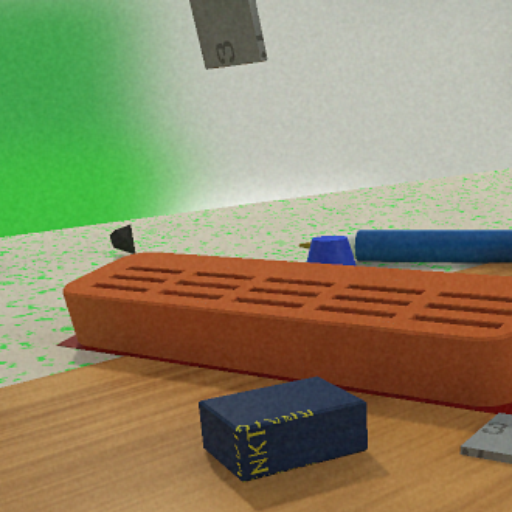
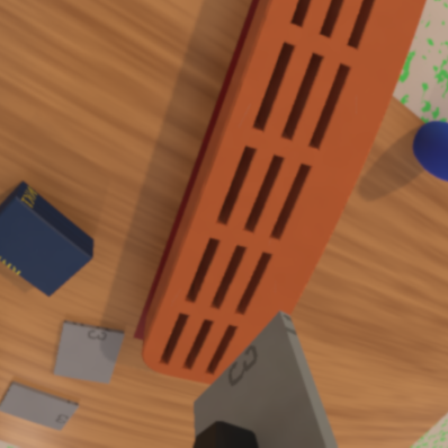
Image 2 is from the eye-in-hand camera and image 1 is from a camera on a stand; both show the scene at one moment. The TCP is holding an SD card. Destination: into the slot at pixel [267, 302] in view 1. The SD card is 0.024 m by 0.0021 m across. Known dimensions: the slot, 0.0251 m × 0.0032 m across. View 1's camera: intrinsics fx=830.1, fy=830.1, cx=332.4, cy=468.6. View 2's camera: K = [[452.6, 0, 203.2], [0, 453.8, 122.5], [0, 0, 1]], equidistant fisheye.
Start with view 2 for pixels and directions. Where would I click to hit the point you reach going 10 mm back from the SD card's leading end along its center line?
(246, 404)
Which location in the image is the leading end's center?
(239, 362)
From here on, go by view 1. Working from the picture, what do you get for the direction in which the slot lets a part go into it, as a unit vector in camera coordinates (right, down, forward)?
[0.13, 0.84, 0.52]
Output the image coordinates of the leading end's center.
(235, 65)
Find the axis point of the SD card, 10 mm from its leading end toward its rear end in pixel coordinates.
(225, 20)
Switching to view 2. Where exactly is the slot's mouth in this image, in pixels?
(235, 187)
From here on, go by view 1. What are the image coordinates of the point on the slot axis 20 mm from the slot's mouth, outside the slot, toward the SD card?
(255, 236)
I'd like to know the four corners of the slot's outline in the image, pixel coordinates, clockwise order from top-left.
(230, 300), (237, 296), (304, 303), (298, 307)
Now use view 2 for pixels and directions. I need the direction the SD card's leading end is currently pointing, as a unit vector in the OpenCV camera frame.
[-0.04, -0.19, 0.98]
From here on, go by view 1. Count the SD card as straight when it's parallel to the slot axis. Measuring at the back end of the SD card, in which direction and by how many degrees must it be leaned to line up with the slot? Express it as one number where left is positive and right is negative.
-3°
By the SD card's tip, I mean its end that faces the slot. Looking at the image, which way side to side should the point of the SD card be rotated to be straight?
Left
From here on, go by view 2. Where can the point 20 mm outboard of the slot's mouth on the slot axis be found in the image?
(242, 218)
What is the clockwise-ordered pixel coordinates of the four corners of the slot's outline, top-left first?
(245, 145), (256, 149), (226, 225), (215, 222)
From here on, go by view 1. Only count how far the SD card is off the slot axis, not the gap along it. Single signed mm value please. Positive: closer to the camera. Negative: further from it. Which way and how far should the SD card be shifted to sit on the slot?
-6
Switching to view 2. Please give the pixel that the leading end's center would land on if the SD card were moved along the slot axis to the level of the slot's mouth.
(218, 202)
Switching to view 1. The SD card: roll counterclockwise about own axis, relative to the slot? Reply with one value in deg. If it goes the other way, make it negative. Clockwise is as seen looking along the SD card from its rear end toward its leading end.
-16
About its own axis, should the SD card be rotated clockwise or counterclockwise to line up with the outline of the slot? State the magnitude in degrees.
Counterclockwise, 16 degrees
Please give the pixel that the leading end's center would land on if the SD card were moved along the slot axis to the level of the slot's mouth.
(277, 307)
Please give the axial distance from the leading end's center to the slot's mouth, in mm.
65 mm
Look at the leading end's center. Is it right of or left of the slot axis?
Right
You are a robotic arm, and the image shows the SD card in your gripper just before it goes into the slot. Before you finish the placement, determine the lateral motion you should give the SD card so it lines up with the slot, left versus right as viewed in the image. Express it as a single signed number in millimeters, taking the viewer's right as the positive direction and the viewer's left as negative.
-3 mm
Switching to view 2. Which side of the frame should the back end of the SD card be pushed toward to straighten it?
Left
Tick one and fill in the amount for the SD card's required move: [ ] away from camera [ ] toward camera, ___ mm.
Toward camera, 4 mm
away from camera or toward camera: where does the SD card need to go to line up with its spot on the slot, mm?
toward camera, 4 mm
